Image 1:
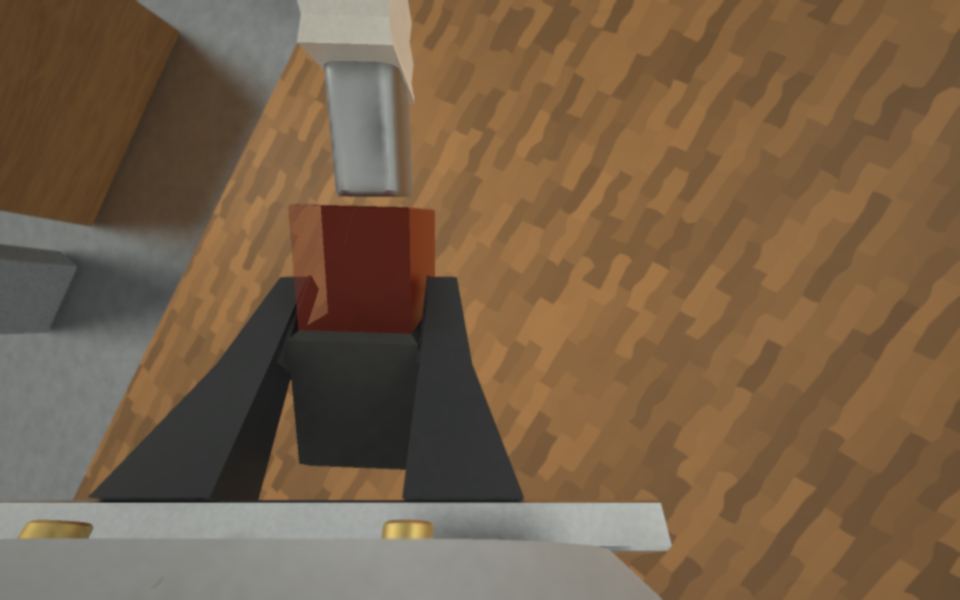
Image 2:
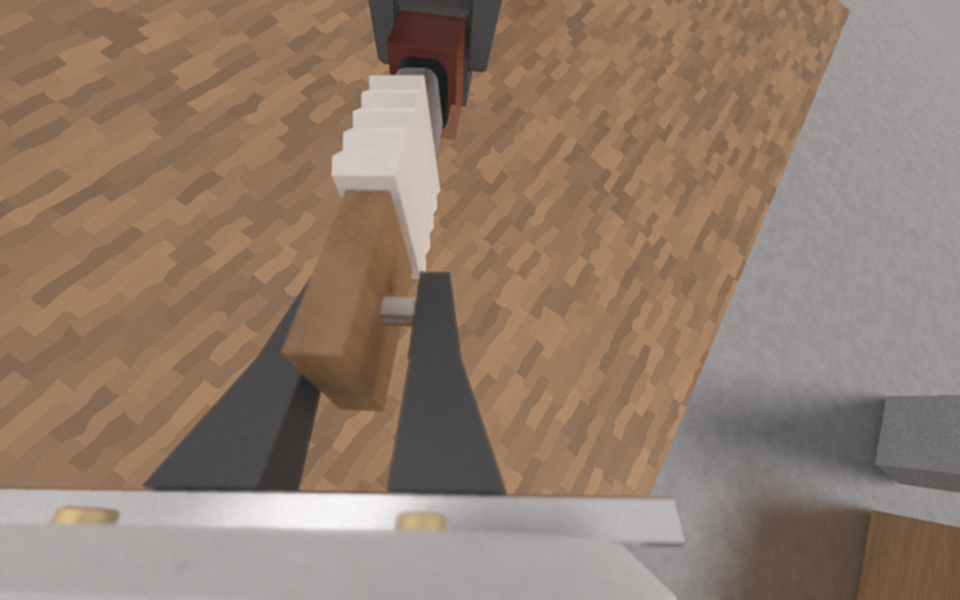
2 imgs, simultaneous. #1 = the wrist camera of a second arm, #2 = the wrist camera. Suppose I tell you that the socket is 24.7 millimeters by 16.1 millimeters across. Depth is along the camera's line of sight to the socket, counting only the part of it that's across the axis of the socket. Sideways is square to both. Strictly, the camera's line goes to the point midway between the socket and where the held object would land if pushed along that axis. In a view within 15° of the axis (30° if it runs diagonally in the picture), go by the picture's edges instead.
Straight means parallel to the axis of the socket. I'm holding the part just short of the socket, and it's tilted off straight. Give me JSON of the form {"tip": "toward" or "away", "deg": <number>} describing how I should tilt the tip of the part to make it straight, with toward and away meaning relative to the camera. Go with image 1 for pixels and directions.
{"tip": "toward", "deg": 2}

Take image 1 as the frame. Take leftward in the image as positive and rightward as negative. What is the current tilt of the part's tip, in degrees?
-2°

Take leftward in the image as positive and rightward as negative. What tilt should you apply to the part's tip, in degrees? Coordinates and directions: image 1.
2°

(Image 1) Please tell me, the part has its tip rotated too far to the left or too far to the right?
Too far to the right.

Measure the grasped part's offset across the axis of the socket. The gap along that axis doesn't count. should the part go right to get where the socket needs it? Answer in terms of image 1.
no

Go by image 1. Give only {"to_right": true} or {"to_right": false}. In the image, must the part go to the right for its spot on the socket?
{"to_right": false}

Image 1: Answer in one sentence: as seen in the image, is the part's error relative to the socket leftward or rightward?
Its error is rightward.
